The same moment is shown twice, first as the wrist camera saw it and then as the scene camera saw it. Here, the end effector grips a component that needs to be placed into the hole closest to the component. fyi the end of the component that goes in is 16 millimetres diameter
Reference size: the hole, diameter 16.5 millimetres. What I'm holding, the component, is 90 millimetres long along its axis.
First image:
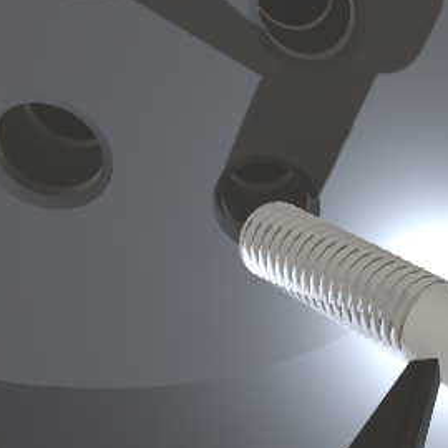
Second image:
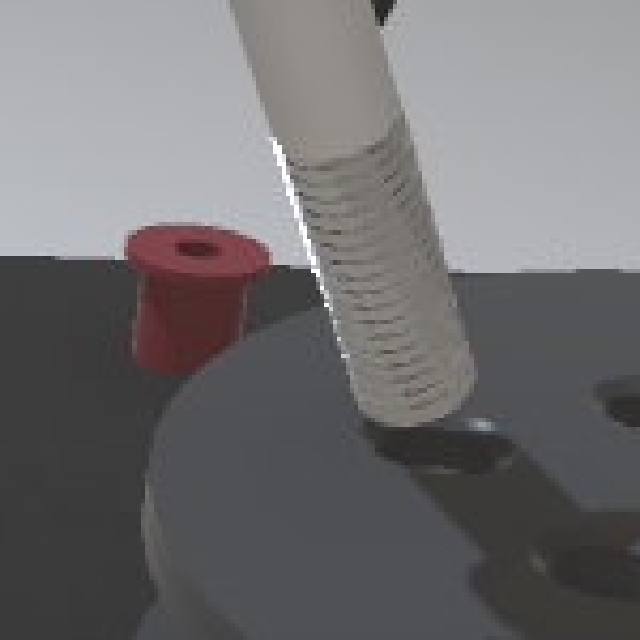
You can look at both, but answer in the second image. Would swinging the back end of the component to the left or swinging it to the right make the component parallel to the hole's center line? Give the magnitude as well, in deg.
Right, 18°

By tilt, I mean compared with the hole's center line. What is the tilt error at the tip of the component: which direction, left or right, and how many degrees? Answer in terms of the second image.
Right, 18°

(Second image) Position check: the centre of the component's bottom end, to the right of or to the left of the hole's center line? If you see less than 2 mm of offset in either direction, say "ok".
Left

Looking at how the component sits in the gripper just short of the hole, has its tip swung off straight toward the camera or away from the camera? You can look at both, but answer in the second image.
Its tip has swung 25° away from the camera.

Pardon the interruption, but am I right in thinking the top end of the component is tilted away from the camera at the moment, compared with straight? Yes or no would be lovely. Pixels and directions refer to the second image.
No

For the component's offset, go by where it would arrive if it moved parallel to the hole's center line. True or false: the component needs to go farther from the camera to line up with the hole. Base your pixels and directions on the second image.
False

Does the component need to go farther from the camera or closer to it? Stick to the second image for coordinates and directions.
Closer to the camera, by 2.5 mm.

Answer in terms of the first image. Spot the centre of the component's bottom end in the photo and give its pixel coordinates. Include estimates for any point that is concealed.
(273, 239)

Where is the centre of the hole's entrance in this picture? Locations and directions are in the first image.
(267, 205)

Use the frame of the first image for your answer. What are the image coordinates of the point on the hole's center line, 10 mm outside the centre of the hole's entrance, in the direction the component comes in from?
(271, 224)

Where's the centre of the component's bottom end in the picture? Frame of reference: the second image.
(416, 384)

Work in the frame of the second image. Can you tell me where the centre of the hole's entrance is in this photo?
(438, 440)

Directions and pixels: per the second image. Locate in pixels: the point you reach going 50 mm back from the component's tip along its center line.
(326, 88)

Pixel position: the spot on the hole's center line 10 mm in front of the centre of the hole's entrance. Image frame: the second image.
(449, 367)

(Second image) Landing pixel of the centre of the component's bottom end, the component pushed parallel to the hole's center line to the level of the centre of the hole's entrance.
(409, 428)

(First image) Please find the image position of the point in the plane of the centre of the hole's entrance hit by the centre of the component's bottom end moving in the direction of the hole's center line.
(271, 227)
